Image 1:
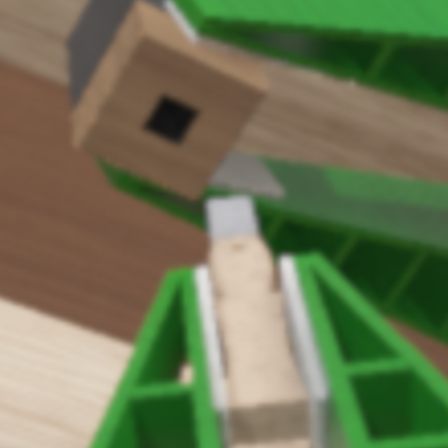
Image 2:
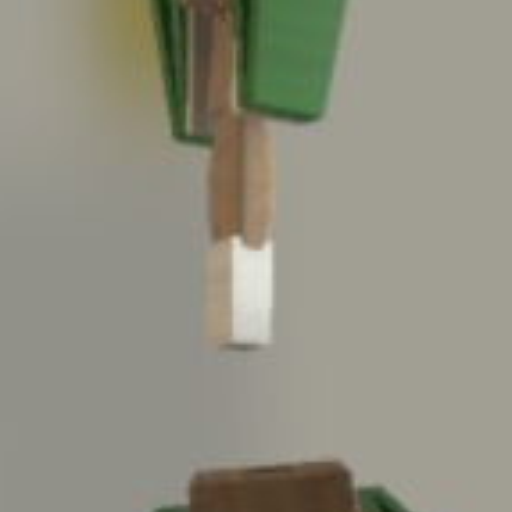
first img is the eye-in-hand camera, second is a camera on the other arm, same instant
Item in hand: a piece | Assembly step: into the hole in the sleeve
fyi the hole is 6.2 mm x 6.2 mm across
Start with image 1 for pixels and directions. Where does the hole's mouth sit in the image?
(171, 120)

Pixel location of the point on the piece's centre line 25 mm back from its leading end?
(246, 305)

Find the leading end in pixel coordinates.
(229, 217)

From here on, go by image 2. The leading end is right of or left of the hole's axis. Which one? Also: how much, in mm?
3 mm left

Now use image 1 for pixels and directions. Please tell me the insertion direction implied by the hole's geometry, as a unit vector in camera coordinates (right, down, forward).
[-0.08, -0.60, 0.80]

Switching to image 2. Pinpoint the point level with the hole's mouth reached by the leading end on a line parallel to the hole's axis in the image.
(248, 477)

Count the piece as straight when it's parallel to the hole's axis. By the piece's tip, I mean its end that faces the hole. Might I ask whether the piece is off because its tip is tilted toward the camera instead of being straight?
Yes

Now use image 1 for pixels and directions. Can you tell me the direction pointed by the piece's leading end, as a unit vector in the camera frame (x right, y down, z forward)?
[-0.02, -0.49, 0.87]

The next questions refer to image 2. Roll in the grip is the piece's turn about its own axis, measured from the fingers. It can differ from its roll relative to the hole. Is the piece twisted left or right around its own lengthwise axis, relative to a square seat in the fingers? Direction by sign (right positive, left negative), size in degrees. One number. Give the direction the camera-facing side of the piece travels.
0

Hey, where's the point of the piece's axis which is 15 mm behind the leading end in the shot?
(240, 216)

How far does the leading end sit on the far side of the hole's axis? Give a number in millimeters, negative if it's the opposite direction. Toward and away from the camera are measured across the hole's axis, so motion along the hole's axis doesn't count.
-9

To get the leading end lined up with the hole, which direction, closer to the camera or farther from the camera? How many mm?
9 mm farther

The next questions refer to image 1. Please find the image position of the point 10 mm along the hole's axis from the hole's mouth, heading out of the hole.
(178, 155)

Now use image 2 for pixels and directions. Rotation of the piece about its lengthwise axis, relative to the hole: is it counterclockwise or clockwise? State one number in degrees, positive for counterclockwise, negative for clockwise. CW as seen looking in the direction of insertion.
35

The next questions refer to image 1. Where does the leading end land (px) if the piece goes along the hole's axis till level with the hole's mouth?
(215, 159)

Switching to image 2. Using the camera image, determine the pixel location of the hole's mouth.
(268, 470)

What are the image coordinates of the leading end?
(238, 346)

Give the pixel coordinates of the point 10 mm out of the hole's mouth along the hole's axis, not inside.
(262, 390)

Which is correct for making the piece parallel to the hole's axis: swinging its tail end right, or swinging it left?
Left

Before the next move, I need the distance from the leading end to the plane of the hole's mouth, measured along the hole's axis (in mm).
15

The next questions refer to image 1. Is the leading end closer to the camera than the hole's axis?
No

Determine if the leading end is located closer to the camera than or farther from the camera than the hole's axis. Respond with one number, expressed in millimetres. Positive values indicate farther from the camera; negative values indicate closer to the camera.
8
